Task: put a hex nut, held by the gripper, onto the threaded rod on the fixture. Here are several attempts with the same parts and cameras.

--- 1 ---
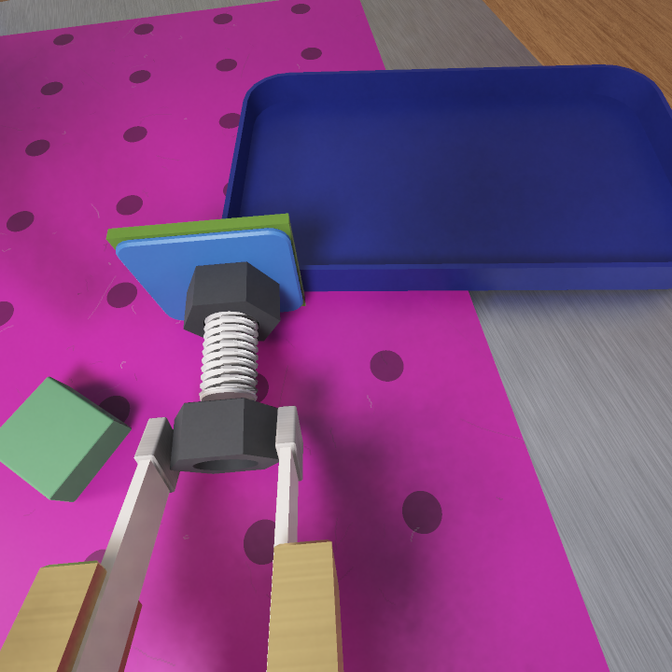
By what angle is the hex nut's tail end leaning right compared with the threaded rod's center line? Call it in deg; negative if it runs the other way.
0
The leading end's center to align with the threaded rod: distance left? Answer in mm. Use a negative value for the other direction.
0.0
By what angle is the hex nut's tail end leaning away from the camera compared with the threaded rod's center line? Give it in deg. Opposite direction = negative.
0
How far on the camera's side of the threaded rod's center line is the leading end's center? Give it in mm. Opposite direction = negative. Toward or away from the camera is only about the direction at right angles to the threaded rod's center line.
0.0
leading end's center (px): (228, 413)
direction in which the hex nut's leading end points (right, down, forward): [-0.08, -0.89, 0.44]
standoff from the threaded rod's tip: 4.7 mm

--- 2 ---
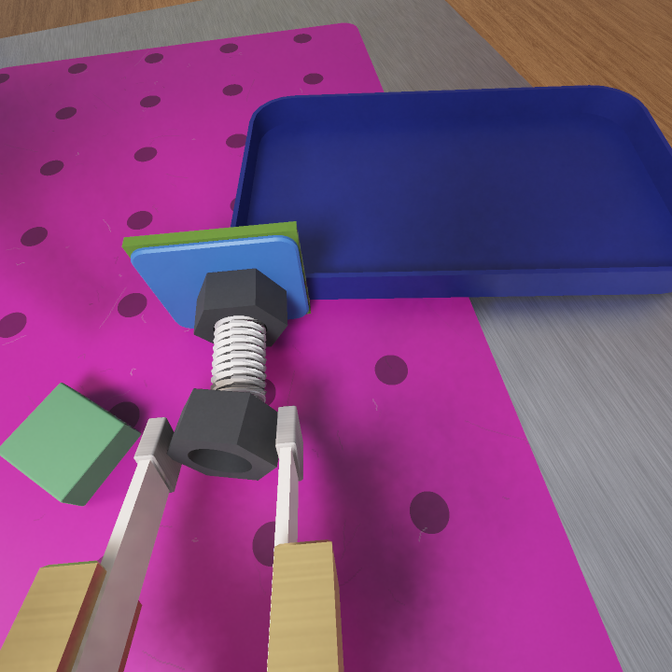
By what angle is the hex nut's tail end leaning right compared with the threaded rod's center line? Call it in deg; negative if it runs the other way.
-13
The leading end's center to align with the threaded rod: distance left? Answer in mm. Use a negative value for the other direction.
-1.3
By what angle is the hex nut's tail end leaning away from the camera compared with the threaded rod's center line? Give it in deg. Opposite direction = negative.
-6
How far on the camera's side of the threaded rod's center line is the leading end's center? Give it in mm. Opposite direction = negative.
1.8
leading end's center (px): (234, 413)
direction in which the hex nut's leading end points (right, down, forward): [0.11, -0.79, 0.60]
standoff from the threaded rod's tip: 4.8 mm

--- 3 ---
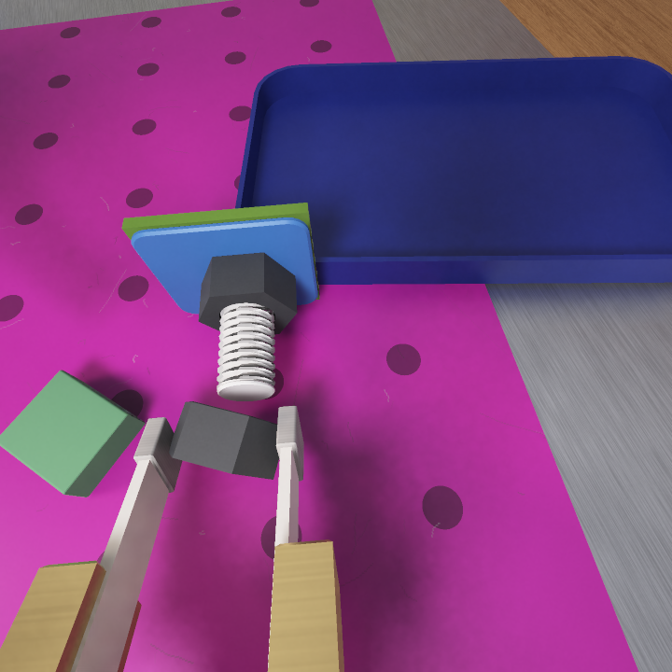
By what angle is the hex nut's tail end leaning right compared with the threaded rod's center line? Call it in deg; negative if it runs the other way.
-16
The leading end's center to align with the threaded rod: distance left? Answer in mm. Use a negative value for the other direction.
-3.3
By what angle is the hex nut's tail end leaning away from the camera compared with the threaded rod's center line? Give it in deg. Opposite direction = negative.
13
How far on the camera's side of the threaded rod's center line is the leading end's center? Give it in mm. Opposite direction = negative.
-3.5
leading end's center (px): (235, 414)
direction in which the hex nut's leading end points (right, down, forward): [0.24, -0.93, 0.28]
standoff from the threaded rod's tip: 6.2 mm

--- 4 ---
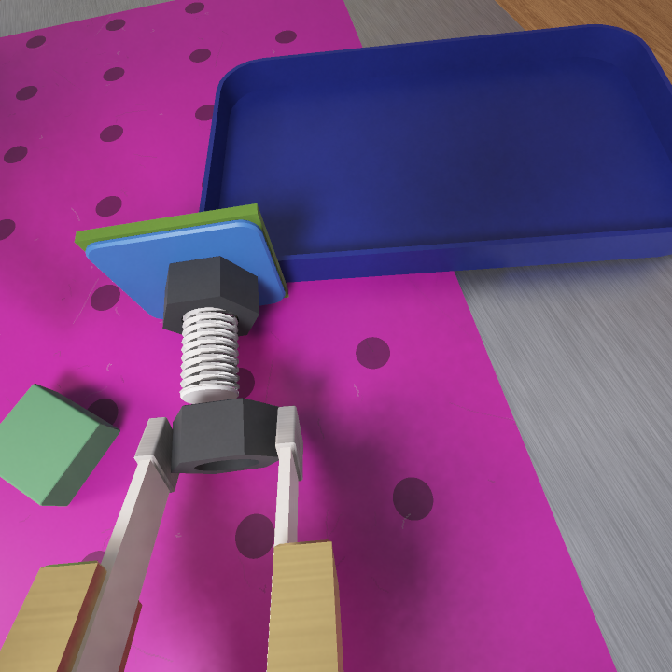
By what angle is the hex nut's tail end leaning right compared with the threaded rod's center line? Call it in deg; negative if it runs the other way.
0
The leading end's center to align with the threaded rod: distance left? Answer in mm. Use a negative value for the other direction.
5.5
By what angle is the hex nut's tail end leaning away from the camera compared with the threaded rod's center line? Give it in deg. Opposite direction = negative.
0
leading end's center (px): (227, 413)
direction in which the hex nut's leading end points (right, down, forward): [-0.13, -0.90, 0.42]
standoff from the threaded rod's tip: 6.0 mm

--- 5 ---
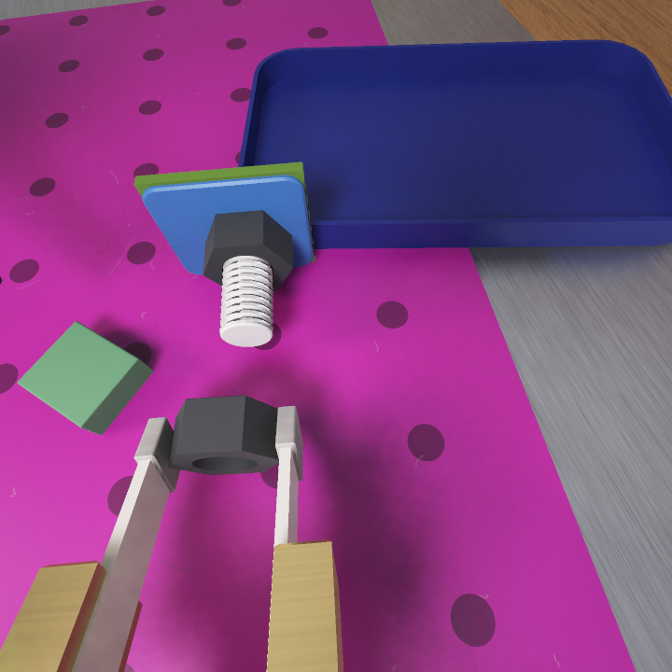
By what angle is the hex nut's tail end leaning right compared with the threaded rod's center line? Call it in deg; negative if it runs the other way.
-3
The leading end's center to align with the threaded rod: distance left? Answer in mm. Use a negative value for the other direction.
-5.3
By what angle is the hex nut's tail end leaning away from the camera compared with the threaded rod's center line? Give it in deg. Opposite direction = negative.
-3
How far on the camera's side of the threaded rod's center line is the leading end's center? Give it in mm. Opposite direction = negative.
-1.6
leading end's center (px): (229, 413)
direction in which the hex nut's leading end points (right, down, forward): [-0.05, -0.87, 0.49]
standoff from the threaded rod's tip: 28.8 mm
